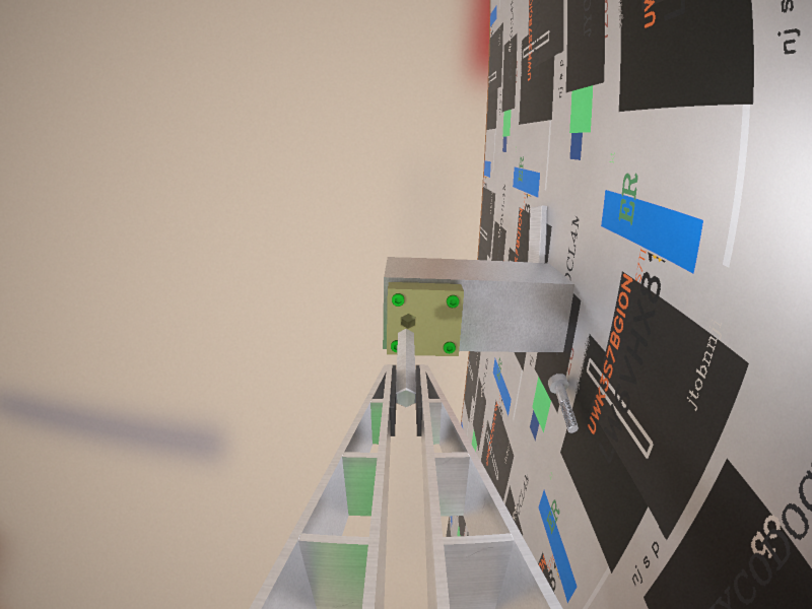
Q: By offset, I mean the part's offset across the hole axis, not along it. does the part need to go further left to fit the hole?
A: no

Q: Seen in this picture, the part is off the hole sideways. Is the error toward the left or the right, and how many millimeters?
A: Toward the left, 1.2 mm

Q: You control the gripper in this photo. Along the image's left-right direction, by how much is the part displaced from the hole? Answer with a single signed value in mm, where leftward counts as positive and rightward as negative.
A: +1.2 mm

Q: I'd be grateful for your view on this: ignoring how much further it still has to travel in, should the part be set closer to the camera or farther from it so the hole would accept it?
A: farther

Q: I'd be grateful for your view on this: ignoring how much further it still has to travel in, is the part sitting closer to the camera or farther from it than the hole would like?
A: closer

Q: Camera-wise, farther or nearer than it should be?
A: Nearer
